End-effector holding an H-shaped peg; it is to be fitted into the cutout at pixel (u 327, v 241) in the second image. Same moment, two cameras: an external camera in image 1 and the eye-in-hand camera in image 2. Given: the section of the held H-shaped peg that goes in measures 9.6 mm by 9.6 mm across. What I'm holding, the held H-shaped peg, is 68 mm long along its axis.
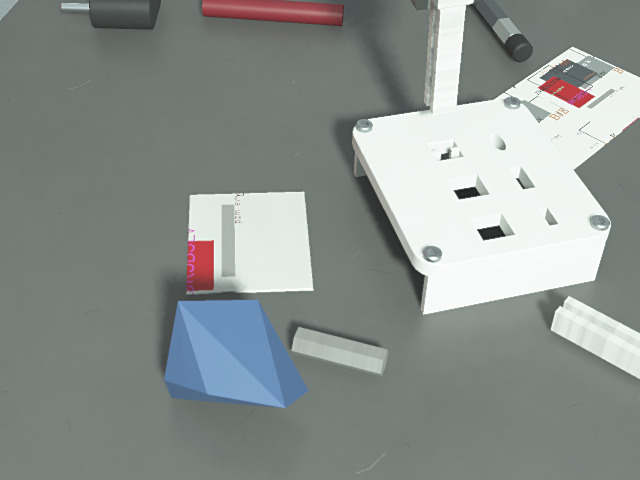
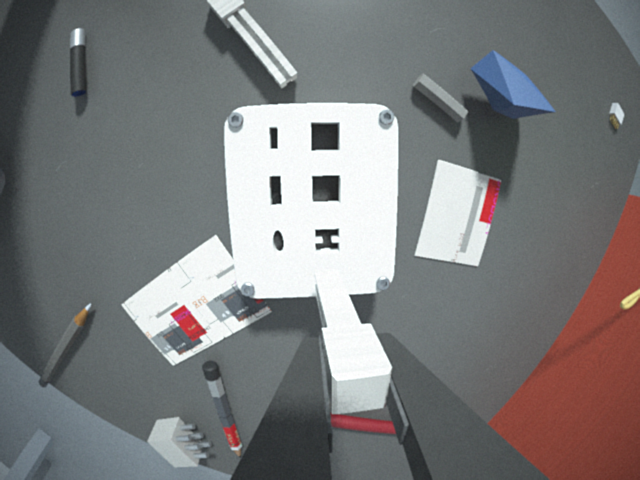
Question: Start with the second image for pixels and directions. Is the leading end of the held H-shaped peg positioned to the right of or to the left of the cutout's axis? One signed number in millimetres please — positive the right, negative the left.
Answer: -5
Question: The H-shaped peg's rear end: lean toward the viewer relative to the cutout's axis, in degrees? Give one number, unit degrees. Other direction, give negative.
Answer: -1
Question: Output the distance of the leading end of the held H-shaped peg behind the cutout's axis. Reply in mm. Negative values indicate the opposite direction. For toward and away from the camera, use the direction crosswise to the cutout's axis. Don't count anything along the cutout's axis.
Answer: 13
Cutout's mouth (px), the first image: [445, 150]
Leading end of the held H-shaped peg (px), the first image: [439, 106]
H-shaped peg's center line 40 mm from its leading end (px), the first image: [447, 16]
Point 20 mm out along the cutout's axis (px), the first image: [451, 107]
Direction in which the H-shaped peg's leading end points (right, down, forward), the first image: [0.01, 0.73, 0.69]
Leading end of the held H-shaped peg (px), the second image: [325, 279]
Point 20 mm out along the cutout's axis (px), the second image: [331, 255]
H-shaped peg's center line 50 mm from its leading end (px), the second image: [347, 349]
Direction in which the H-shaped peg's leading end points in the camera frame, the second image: [-0.12, -0.27, 0.95]
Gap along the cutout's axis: 11 mm
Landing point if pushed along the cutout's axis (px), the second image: [324, 270]
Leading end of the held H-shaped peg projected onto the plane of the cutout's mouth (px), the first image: [436, 128]
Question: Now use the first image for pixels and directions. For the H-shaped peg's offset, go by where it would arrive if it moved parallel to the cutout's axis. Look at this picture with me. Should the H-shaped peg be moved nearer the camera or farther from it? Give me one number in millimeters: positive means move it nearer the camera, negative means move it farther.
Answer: +13 mm
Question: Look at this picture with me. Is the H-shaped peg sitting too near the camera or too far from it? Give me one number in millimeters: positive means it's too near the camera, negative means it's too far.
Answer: -13 mm
